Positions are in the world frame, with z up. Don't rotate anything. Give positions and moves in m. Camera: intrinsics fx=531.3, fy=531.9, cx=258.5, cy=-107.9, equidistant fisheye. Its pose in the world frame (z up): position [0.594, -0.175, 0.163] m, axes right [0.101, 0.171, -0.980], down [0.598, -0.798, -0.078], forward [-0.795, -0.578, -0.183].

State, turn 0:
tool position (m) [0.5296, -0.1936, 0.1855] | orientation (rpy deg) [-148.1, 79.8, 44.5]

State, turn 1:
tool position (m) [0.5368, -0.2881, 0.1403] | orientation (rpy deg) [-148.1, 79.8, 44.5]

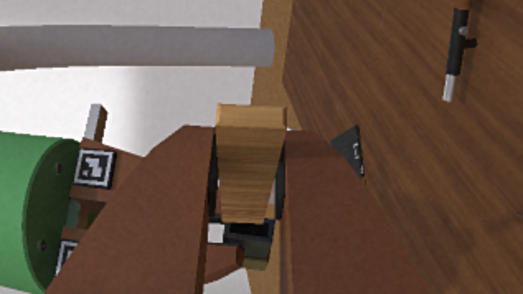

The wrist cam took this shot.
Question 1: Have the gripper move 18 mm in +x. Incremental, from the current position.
[0.0180, 0.0000, 0.0000]
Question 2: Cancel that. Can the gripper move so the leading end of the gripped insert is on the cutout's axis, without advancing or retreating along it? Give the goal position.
[0.5364, -0.2877, 0.1375]
